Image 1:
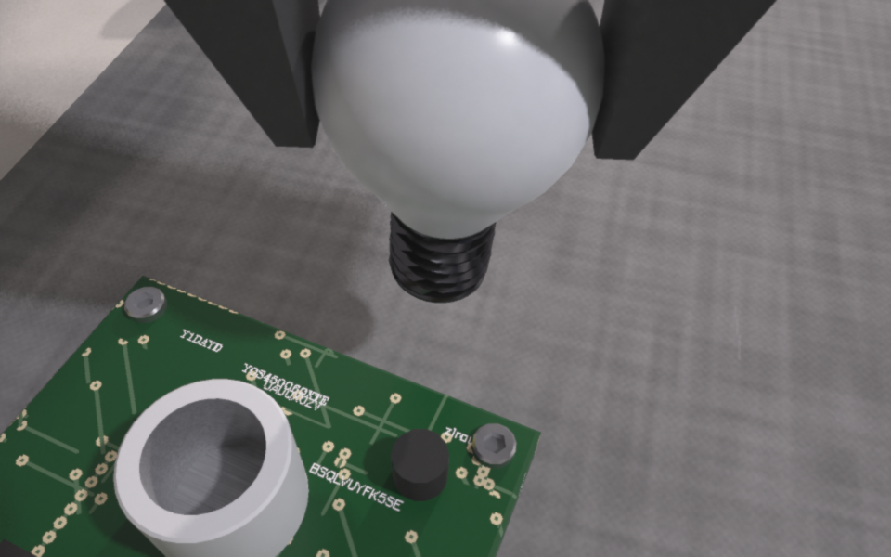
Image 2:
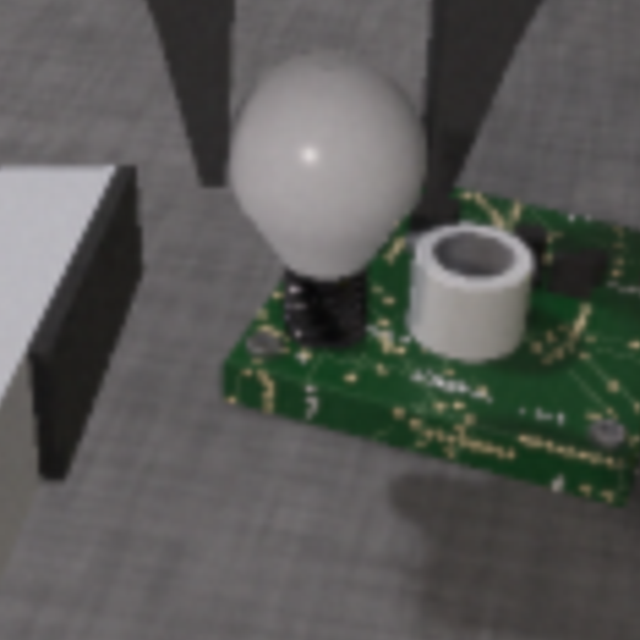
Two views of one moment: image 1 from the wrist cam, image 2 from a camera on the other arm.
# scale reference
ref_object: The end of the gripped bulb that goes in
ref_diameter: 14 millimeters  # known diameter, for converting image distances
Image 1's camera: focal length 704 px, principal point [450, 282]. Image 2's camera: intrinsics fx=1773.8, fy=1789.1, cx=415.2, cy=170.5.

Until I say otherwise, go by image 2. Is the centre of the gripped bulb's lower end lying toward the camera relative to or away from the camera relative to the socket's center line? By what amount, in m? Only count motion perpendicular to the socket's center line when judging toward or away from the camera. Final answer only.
0.0308 m toward
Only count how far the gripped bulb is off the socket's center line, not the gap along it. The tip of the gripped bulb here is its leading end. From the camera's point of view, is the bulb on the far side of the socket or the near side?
The near side
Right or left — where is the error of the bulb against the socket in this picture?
Left
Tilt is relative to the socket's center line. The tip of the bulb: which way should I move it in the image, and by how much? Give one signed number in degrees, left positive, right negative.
3°
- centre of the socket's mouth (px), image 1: [203, 453]
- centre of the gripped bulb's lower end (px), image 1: [438, 265]
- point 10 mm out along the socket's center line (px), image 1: [180, 415]
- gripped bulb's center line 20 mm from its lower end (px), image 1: [449, 160]
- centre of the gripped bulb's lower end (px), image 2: [325, 327]
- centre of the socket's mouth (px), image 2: [474, 255]
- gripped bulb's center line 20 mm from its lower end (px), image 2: [326, 220]
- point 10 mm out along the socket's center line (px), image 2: [480, 205]
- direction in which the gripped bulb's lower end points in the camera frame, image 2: [-0.03, 0.86, 0.50]
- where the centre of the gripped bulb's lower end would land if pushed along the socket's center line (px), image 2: [324, 344]
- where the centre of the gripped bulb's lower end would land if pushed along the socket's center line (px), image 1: [438, 279]
